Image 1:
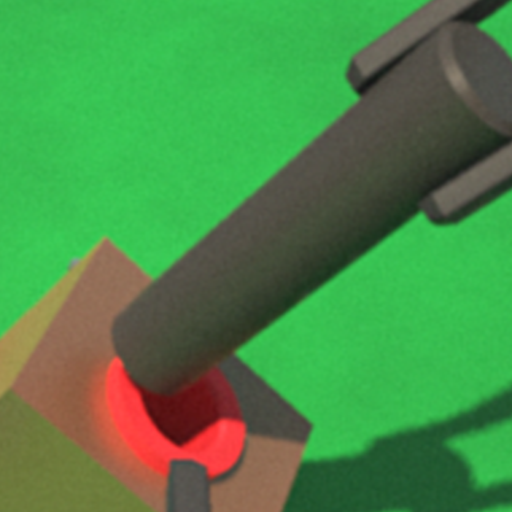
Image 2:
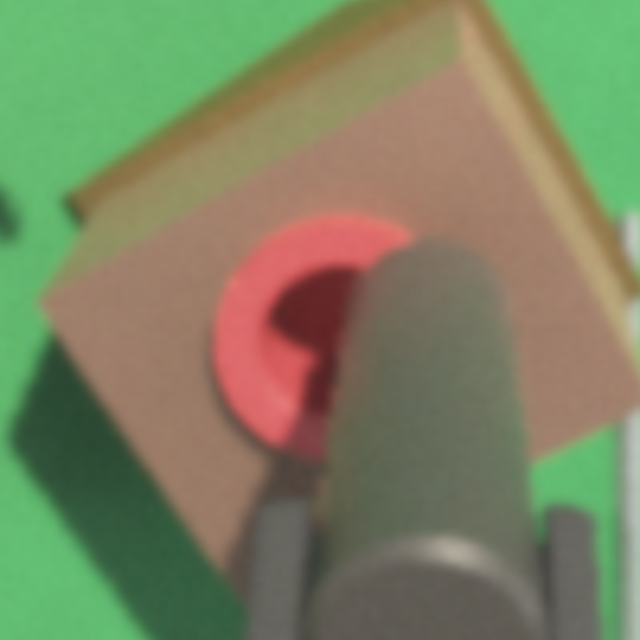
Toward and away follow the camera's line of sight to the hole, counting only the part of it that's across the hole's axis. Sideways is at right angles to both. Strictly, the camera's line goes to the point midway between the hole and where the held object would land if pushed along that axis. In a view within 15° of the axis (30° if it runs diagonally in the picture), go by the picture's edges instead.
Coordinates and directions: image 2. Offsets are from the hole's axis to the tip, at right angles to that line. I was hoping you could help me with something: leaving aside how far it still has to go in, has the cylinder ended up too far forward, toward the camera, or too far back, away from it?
forward
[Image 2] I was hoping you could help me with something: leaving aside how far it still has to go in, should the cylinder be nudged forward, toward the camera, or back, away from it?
back
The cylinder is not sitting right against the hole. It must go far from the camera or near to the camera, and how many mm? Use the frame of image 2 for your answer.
Far from the camera, by 5.4 mm.
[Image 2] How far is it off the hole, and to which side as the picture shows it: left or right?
8.5 mm to the right
